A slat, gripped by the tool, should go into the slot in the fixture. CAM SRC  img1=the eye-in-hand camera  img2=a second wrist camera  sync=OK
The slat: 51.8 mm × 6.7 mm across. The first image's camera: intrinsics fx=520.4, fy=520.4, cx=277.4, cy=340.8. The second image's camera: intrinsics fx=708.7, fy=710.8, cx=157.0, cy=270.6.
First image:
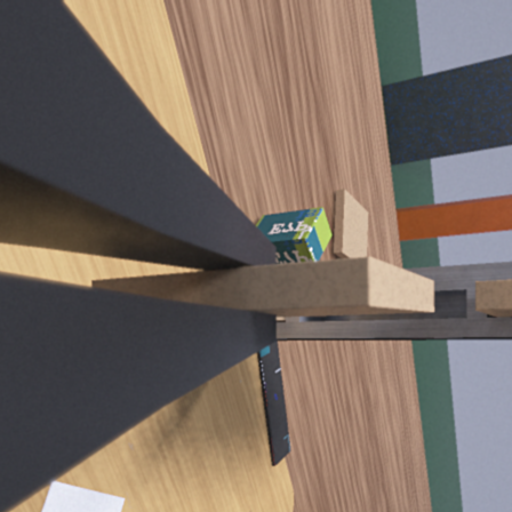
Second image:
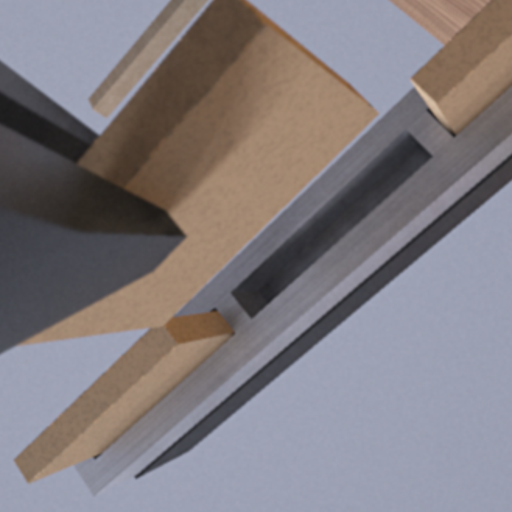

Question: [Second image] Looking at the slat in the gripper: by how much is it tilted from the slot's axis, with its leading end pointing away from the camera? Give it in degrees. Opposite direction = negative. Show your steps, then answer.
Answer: Leading end at (250, 214)
30 mm back along its center line: (161, 199)
If it were straight, that would be at (169, 199)
The difference has a component of 7.3 px farther from the camera
At about 6.59 px/mm, that's 7.3 / 6.59 = 1.1 mm
Its back end leans asin(1.1 / 30) = 2° that way, so its leading end points closer to the camera
Answer: -2

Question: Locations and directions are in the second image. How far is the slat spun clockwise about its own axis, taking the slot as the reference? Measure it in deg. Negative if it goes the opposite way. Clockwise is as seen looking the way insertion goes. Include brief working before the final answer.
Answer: Across its leading end, its midline runs from (152, 312) to (365, 99)
Matched to the slot, that would run from (152, 311) to (366, 99)
So it's rolled about 0°
Answer: 0

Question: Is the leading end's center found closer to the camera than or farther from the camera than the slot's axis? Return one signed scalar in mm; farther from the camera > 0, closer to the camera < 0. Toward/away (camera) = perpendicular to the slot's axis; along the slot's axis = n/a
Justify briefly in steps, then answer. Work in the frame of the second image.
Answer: The second image: leading end at (250, 214), slot at (324, 229)
The first image: leading end at (322, 301), slot at (376, 306)
Let g be the gap along the axis, d the offset away from the second image's camera, and s the offset downward in the second image
s ≈ -0.3 mm
In the second image it looks 12.6 mm out along the axis: 0.27 g + 0.96 d = 12.6
In the first image it looks 12.8 mm out along the axis: 0.31 g - 0.71 d - 0.63 s = 12.8
Solving: g = 43.0 mm, d = 1.0 mm
Answer: 1.0
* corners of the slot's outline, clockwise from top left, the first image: (299, 297), (467, 289), (467, 318), (299, 322)
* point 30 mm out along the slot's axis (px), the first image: (340, 300)
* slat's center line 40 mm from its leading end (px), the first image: (232, 293)
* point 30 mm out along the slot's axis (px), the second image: (281, 221)
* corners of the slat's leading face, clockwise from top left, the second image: (351, 85), (380, 113), (163, 326), (142, 298)
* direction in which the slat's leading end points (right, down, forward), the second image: [0.51, 0.00, 0.86]
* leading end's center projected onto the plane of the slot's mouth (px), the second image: (320, 226)
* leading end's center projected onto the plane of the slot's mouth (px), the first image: (377, 310)

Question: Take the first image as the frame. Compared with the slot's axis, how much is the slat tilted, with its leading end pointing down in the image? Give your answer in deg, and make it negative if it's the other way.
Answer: -1
